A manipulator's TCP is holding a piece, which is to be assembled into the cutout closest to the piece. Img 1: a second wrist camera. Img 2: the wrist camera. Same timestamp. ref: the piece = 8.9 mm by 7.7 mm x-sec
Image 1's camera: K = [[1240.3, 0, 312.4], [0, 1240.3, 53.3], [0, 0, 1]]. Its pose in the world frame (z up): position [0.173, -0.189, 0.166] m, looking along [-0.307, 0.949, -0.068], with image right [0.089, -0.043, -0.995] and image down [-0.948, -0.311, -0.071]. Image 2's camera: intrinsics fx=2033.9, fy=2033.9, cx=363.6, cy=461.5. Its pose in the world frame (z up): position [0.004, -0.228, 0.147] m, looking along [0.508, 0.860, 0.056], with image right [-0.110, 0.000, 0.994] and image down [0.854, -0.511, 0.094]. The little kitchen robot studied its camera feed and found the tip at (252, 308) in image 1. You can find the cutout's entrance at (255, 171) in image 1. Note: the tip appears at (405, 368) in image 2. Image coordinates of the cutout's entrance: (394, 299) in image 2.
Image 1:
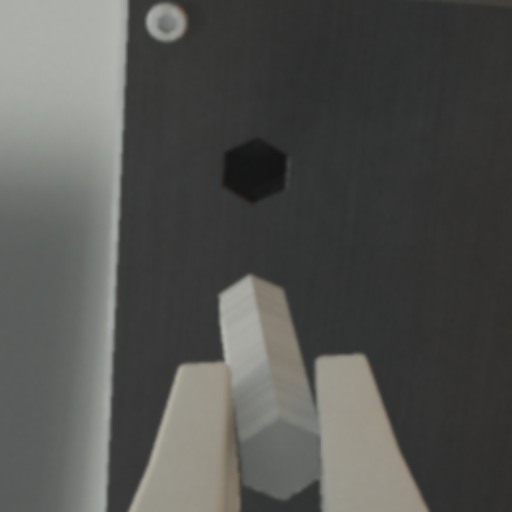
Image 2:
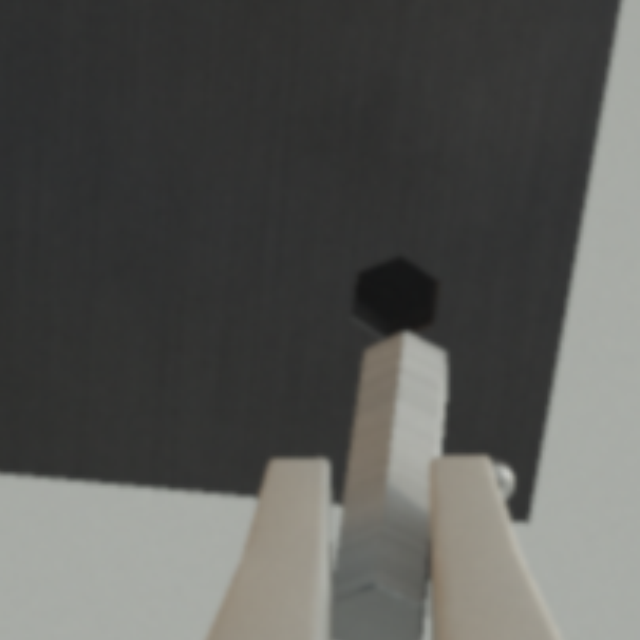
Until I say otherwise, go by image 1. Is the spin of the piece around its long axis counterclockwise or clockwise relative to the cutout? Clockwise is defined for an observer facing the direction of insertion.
counterclockwise

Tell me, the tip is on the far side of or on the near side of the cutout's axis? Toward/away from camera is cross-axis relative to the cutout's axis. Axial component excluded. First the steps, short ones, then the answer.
Image 1: tip at (252, 308), cutout at (255, 171)
Image 2: tip at (405, 368), cutout at (394, 299)
Let g be the gap along the axis, d the offset away from image 1's camera, and s the offset to the right in image 1
s ≈ -0.4 mm
In image 1 it looks 16.7 mm out along the axis: 0.41 g + 0.91 d = 16.7
In image 2 it looks 6.7 mm out along the axis: 0.43 g - 0.9 d - 0.07 s = 6.7
Solving: g = 27.8 mm, d = 5.8 mm
So: far side

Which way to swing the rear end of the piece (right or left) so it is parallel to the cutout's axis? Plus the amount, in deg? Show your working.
Tip at (252, 308)
30 mm back along its center line: (274, 424)
If it were straight, that would be at (250, 463)
The difference has a component of 23.8 px right
At about 10.06 px/mm, that's 23.8 / 10.06 = 2.4 mm
Its rear end leans asin(2.4 / 30) = 5° that way, so its tip points left
So: left, 5°

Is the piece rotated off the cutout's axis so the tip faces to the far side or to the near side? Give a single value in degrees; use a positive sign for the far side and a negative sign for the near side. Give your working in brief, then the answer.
Tip at (252, 308)
30 mm back along its center line: (274, 424)
If it were straight, that would be at (250, 463)
The difference has a component of 36.3 px to the near side
At about 8.49 px/mm, that's 36.3 / 8.49 = 4.3 mm
Its rear end leans asin(4.3 / 30) = 8° that way, so its tip points to the far side
So: 8

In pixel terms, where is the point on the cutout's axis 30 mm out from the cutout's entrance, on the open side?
(255, 275)

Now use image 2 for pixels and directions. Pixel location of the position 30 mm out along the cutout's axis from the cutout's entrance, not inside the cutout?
(399, 432)

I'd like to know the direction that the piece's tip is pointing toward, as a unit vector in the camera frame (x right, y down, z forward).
[0.08, -0.61, 0.79]

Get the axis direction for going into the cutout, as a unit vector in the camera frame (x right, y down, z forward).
[0.00, -0.50, 0.87]

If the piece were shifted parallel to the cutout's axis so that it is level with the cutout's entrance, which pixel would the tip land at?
(400, 251)

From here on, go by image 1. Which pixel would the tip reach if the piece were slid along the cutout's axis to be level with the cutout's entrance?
(253, 208)

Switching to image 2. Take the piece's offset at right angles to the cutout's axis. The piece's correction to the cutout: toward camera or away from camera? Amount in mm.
Away from camera, 5.8 mm.

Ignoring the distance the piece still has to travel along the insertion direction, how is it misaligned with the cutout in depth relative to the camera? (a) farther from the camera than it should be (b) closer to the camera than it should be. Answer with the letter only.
b
